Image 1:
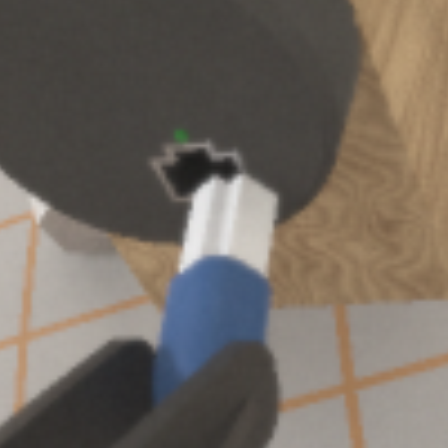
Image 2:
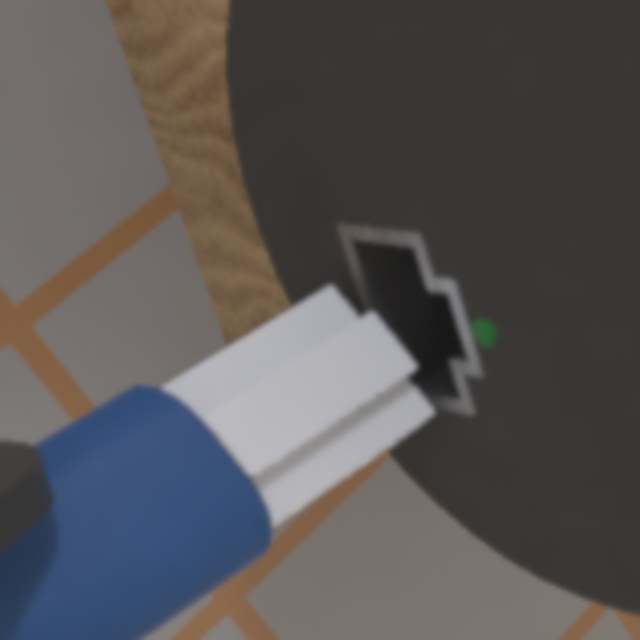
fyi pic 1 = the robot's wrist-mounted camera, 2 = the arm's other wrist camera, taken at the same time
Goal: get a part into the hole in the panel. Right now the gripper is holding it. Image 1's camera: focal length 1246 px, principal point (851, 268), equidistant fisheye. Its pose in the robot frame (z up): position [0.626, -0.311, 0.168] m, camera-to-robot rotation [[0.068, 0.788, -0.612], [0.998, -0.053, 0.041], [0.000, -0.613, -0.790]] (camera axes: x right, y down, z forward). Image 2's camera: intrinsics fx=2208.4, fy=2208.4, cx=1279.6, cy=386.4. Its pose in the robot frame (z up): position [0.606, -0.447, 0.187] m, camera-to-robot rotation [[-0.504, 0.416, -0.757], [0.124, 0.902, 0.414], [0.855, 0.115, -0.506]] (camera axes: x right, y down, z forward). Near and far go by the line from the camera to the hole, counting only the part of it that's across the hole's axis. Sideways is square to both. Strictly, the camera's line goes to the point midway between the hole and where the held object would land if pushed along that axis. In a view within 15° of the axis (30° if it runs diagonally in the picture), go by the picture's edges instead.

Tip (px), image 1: (235, 202)
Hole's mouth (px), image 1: (204, 177)
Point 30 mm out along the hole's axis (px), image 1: (148, 356)
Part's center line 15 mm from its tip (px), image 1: (220, 287)
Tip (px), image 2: (368, 362)
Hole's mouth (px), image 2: (407, 319)
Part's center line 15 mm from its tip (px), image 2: (198, 472)
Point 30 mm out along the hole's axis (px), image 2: (18, 510)
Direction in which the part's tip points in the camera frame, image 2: [0.49, -0.51, 0.71]
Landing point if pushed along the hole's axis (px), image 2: (380, 356)
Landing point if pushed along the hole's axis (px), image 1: (237, 196)

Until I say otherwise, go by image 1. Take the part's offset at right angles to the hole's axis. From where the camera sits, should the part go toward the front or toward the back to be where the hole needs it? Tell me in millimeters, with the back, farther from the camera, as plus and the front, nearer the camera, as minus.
-2 mm

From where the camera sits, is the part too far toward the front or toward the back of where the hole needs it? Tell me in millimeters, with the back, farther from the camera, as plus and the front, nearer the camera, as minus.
+2 mm

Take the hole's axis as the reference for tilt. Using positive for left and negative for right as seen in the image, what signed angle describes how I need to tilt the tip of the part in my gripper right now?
-5°

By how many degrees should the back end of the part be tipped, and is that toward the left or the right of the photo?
5°, toward the left.

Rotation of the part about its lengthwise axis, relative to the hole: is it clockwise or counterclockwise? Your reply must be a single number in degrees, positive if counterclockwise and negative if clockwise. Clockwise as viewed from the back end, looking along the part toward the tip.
30

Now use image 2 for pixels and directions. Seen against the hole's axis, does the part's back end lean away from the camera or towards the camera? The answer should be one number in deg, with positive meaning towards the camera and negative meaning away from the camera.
-2

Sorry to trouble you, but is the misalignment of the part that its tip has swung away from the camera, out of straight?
No
